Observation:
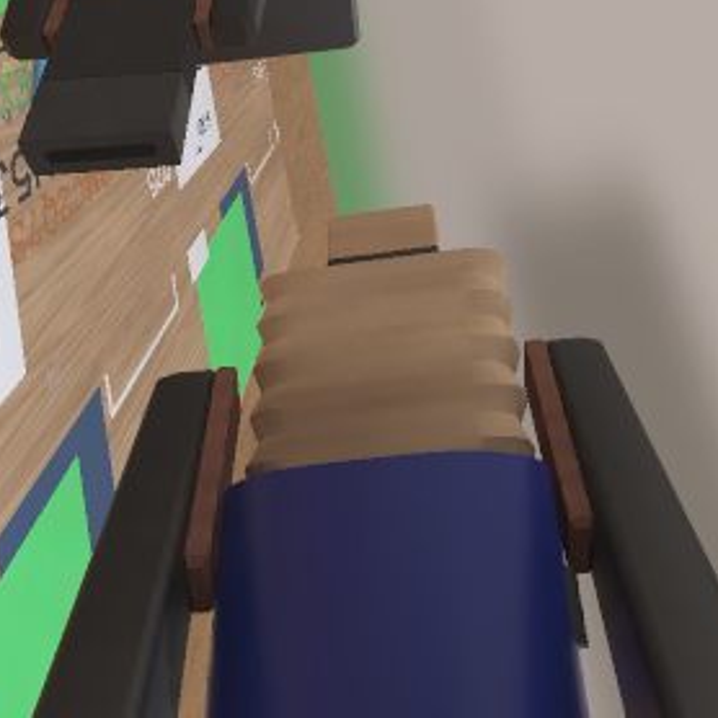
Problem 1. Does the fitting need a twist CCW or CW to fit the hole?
It needs a 10° twist CW.
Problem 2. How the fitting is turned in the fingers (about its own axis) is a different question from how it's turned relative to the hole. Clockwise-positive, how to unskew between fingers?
+10°
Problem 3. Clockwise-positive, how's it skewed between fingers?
-10°
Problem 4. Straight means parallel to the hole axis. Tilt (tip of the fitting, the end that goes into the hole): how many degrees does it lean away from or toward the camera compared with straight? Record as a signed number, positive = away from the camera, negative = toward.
-5°
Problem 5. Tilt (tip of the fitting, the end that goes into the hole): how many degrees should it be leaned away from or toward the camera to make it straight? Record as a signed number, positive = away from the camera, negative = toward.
5°
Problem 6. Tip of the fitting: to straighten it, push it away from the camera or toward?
Away
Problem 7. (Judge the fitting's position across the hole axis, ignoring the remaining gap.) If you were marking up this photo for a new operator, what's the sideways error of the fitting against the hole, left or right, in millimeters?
Right, 33.9 mm
